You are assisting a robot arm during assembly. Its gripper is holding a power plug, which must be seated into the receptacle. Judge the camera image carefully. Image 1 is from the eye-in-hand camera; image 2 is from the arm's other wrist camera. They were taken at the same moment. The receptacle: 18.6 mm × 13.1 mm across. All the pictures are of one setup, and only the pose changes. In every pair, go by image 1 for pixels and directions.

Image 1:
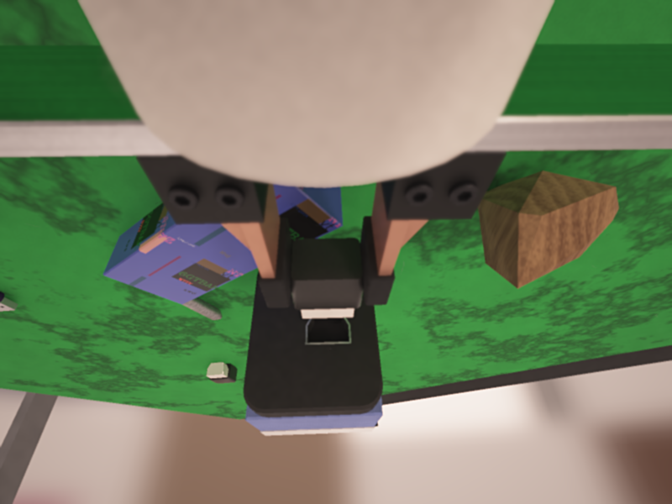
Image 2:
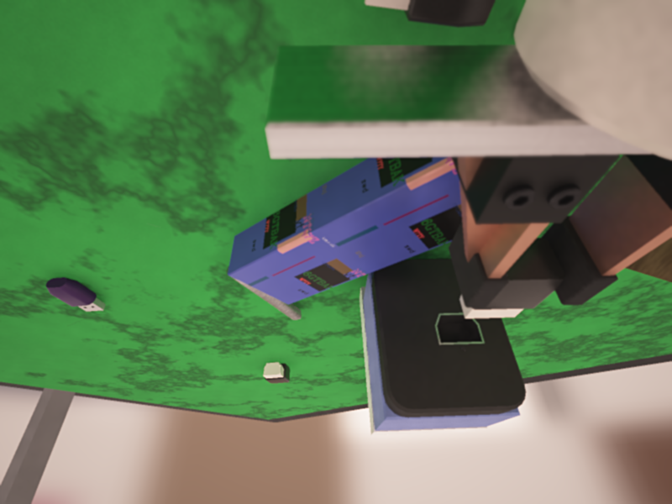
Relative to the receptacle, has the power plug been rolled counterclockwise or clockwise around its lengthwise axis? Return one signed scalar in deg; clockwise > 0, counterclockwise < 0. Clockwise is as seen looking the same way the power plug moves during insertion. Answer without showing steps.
0
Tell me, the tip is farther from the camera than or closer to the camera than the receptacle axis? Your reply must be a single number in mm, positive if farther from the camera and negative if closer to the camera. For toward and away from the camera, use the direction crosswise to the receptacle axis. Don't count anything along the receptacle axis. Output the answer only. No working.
-1.7
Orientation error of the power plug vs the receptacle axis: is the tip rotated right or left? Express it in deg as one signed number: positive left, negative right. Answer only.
0
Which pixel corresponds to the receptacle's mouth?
[328, 328]

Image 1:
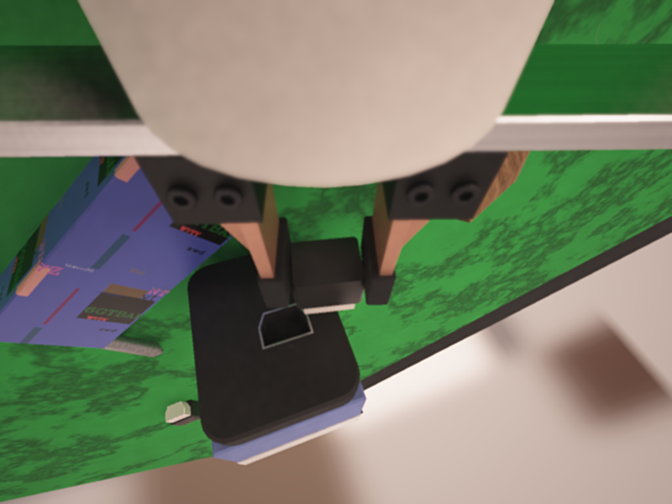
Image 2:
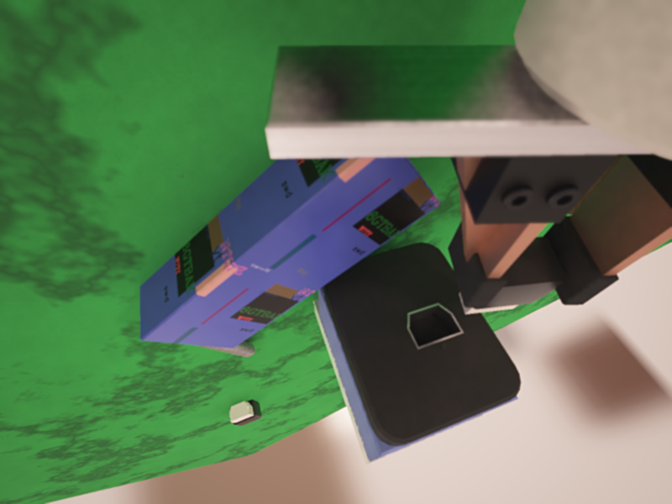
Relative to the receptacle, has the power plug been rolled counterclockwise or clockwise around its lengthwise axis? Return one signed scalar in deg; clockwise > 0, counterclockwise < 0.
+13
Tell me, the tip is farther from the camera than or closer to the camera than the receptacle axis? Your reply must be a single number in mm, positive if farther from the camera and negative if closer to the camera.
+3.0
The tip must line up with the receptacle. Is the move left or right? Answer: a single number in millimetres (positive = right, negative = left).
-18.2
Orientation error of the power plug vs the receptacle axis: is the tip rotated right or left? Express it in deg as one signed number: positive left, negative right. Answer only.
-1
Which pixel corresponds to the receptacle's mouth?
[284, 324]

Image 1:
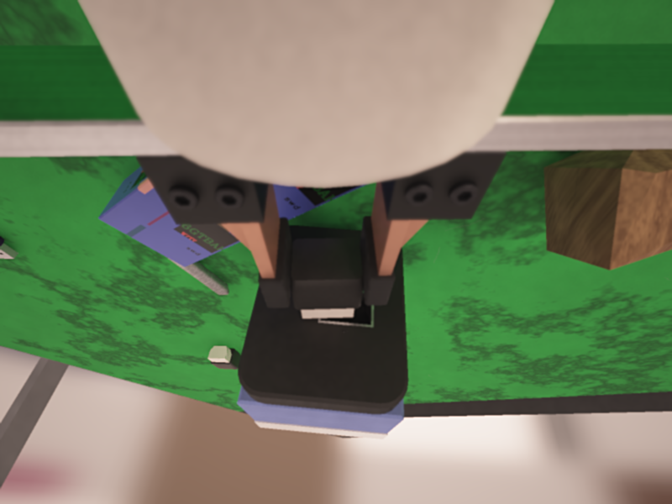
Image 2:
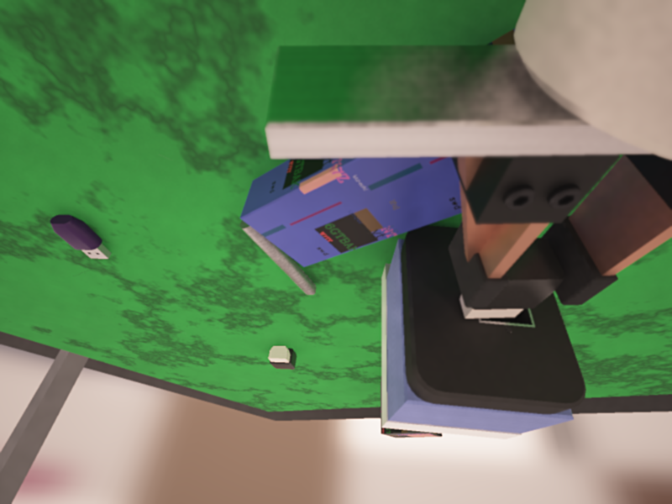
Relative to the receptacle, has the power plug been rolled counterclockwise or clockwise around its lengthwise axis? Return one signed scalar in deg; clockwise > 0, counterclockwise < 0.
-7
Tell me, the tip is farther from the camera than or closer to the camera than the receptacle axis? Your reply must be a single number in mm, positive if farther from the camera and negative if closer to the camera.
+0.6
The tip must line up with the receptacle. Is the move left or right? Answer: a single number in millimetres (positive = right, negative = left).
+7.3
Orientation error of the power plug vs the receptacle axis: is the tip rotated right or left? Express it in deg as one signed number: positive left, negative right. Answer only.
-1
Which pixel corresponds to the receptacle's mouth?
[346, 306]

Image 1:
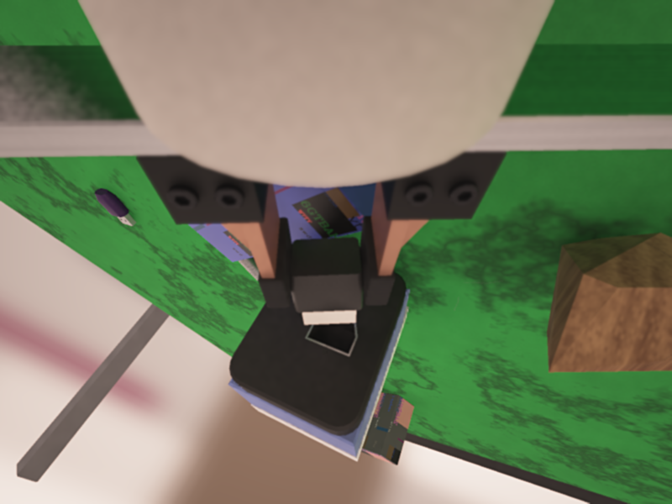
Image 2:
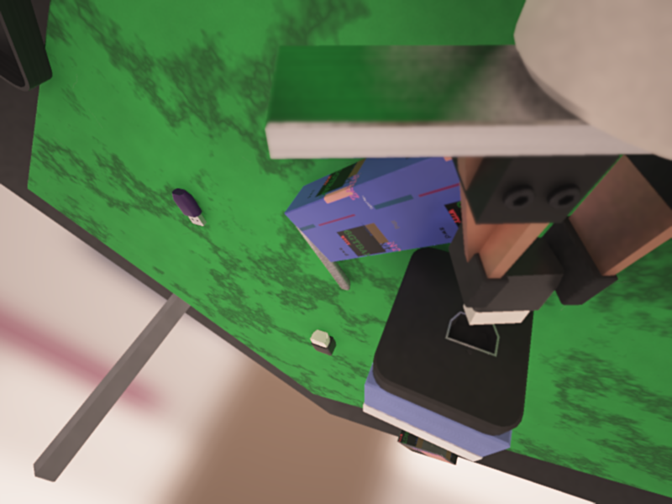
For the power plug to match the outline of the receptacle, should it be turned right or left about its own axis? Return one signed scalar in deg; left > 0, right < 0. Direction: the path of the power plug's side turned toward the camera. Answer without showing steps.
+26
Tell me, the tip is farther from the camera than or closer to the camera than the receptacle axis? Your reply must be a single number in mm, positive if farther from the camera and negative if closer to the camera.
0.0
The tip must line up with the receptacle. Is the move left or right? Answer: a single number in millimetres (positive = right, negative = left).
0.0
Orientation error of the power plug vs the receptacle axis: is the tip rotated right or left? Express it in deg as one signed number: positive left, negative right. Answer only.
+3
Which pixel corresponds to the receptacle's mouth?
[334, 331]
